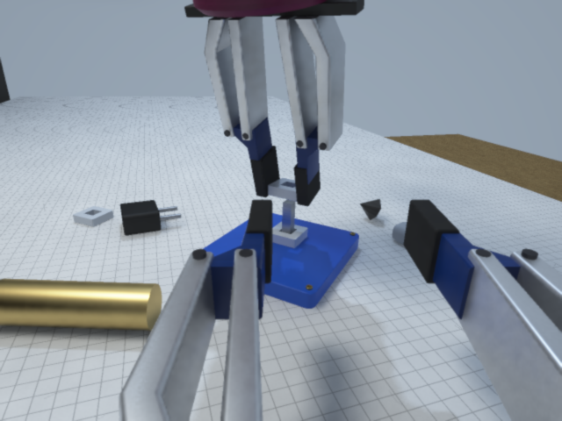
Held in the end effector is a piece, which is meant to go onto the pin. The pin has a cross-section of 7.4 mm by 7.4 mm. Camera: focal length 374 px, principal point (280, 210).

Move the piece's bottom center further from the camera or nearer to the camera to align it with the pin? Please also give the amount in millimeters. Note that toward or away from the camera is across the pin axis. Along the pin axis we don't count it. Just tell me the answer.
further, 0.7 mm
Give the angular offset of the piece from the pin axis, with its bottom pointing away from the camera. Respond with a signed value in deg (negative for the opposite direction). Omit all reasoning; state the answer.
-1
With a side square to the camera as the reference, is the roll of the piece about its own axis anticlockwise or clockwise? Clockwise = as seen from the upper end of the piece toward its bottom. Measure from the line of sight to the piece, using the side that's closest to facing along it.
clockwise
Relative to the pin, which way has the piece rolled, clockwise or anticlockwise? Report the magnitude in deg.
anticlockwise, 1°
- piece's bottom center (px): (289, 193)
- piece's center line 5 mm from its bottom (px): (289, 187)
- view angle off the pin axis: 69°
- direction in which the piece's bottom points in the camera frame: [-0.07, 0.93, 0.37]
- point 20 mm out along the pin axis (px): (290, 176)
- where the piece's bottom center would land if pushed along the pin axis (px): (288, 202)
